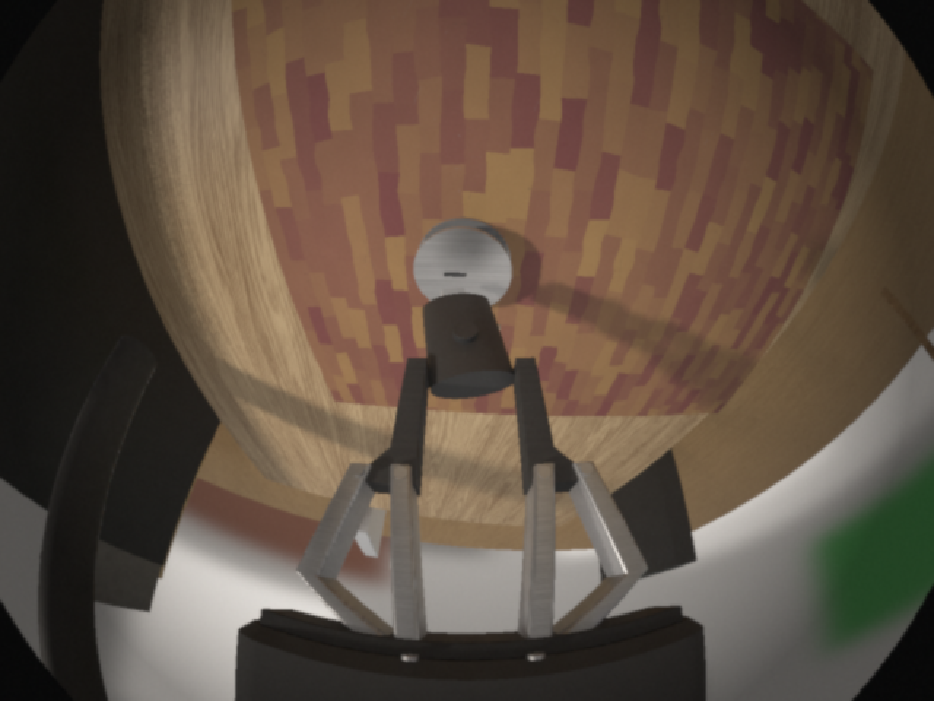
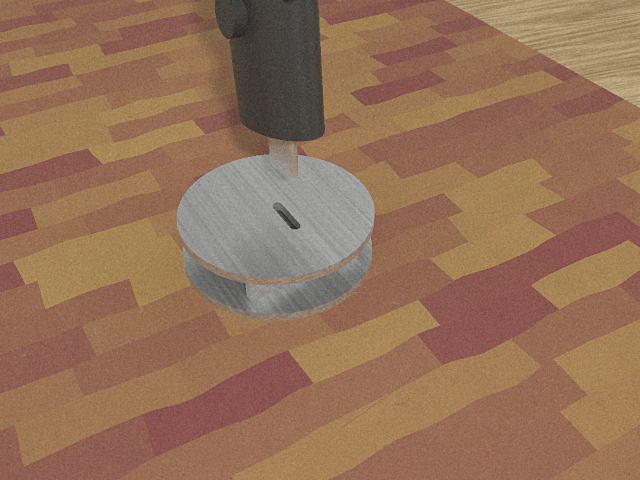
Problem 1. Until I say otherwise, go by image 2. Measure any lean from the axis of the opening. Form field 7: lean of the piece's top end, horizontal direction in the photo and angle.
Left, 3°
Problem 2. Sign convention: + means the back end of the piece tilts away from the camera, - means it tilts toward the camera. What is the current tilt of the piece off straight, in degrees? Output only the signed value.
+13
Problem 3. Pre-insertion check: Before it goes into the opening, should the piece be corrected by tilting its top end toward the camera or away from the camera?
Its top end should be tilted 13° toward the camera.
